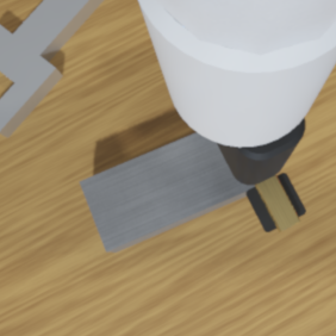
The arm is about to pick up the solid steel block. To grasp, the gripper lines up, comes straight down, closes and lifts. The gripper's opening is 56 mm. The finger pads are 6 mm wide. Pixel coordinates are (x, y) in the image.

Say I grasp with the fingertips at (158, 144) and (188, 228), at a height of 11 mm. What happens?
It's held firmly, and lifts cleanly.
